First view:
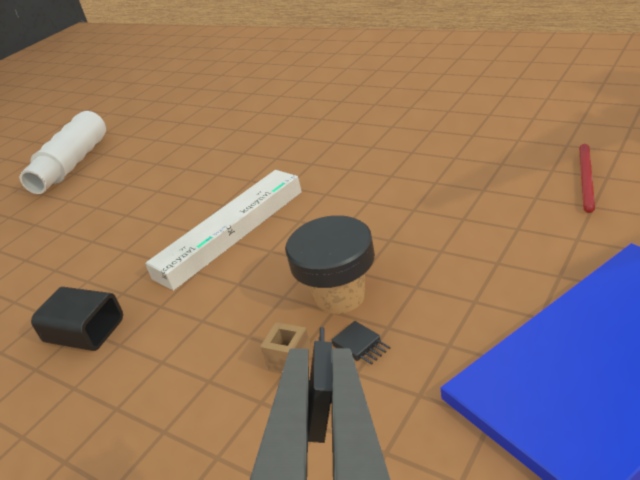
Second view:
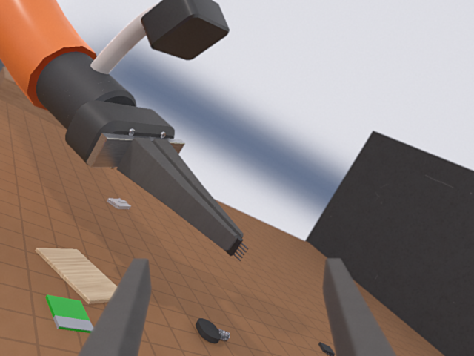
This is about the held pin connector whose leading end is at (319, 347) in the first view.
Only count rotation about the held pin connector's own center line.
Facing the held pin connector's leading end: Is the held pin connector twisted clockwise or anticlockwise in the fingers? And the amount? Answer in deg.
anticlockwise, 6°
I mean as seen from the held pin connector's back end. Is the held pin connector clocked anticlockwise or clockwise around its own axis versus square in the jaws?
clockwise
